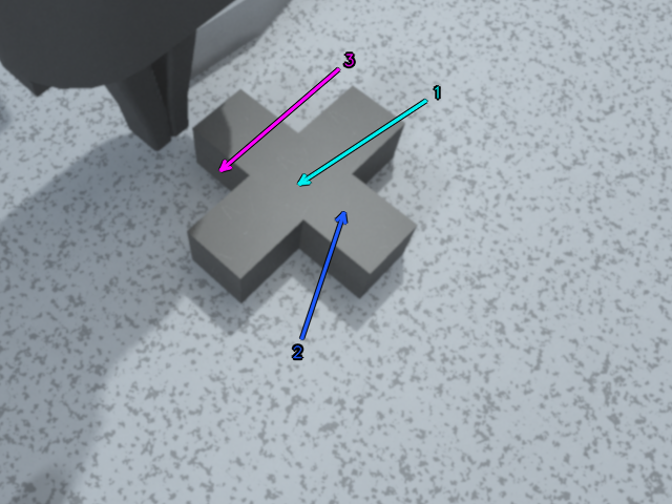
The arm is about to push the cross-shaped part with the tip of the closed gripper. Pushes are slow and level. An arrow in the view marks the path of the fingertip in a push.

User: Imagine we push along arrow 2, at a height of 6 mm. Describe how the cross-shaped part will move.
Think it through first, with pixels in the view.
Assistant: The push goes from [302, 338] to [343, 213].
In the view, it goes mostly up.
The center of mass is at [298, 191]. Projected to the push's height, it's at [297, 199].
The push's line passes right of the center of mass.
Pushing up, right of the center of mass, turns it counterclockwise.
Answer: It slides, and turns counterclockwise by about 30° (seen from above).
